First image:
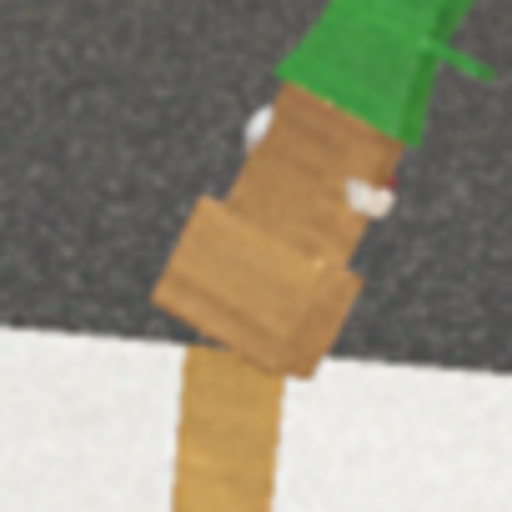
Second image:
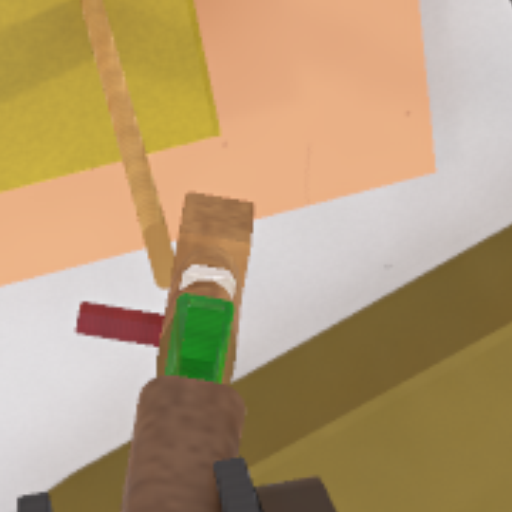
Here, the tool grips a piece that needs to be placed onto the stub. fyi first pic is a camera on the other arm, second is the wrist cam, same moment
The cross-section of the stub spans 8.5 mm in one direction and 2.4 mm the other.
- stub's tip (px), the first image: (235, 357)
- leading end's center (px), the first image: (231, 342)
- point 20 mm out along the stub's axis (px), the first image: (258, 104)
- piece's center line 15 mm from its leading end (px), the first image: (319, 165)
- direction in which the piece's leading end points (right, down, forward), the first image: [-0.45, 0.88, 0.16]
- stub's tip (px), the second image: (161, 256)
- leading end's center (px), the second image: (210, 256)
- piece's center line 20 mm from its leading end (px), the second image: (195, 363)
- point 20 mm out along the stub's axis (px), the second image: (204, 411)
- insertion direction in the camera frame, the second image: [-0.20, -0.66, 0.72]
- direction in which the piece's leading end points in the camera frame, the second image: [0.07, -0.45, 0.89]
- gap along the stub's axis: 2.5 mm
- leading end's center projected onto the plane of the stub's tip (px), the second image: (204, 239)
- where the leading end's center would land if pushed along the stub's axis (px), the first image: (228, 373)
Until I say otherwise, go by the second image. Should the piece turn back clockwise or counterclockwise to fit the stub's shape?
counterclockwise
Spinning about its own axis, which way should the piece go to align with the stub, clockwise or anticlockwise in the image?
It should go anticlockwise.
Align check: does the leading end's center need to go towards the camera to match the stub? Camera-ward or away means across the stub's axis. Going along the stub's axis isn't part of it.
no
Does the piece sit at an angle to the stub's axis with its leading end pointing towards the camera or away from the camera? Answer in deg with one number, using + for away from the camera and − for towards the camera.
19
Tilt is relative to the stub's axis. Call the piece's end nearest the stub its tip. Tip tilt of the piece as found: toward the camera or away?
As found, the tip is tilted 19° away from the camera.
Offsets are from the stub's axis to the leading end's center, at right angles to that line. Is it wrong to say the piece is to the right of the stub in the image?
No
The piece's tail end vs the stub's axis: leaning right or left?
left
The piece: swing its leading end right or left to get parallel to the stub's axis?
left
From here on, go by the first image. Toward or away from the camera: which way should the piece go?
Away from the camera
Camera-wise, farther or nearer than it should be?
Nearer
